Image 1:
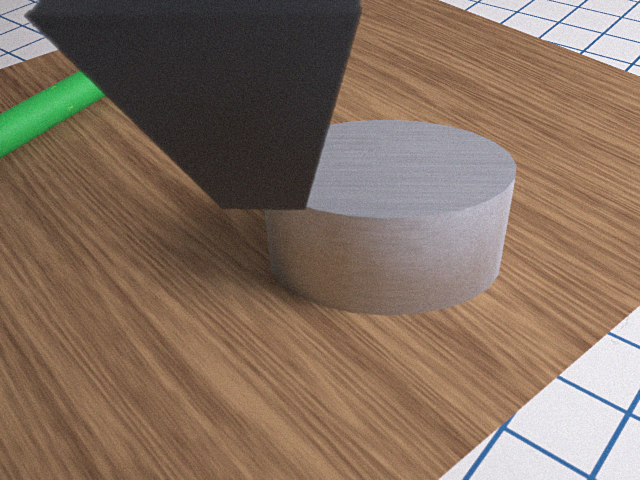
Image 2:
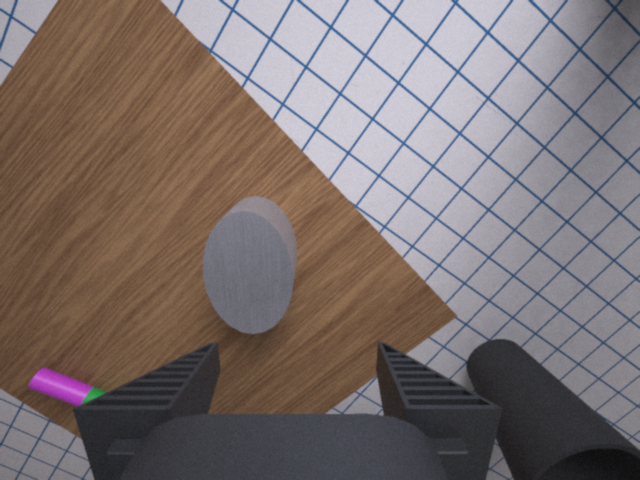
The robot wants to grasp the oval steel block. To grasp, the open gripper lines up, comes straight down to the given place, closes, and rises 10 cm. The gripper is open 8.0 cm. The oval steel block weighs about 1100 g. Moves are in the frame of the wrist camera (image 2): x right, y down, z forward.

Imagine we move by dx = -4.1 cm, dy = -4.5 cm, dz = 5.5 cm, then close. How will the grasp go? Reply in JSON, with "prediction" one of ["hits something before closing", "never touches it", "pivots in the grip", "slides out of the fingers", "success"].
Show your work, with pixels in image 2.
Open fingertips: (181, 260) and (301, 260)
Their height above the table: 1.5 cm
Way in: clear.
The fingers overlap it by 2.6 cm from their tips.
Width at the pads: 5.3 cm
Once gripped, the pads press on it head-on.
Weight: about 1100 g
Center of mass: (254, 263), 0.1 cm horizontally from the middle of where it's gripped
The pads can hold that.
Answer: {"prediction": "success"}

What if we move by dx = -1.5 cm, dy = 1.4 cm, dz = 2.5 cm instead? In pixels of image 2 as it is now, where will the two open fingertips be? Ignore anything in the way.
(206, 365) and (344, 365)

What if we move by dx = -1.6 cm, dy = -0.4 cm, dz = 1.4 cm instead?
(198, 339) and (344, 339)
